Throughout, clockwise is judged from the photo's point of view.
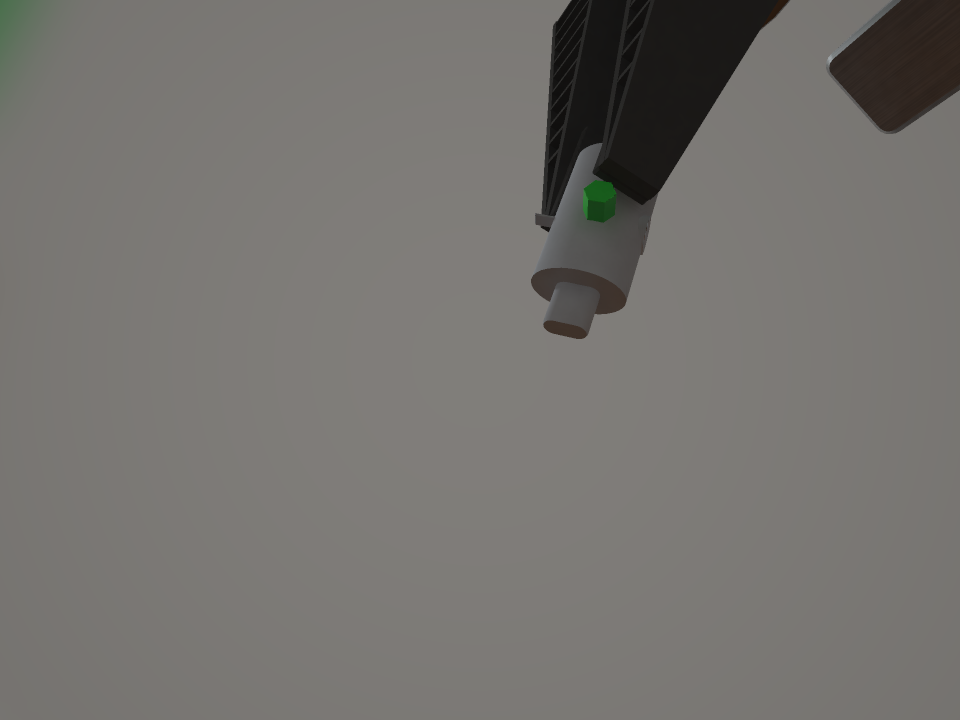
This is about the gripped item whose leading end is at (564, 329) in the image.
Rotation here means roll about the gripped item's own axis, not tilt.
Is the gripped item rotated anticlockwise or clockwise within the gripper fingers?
anticlockwise
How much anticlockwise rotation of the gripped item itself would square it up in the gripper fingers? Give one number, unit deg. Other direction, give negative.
-31
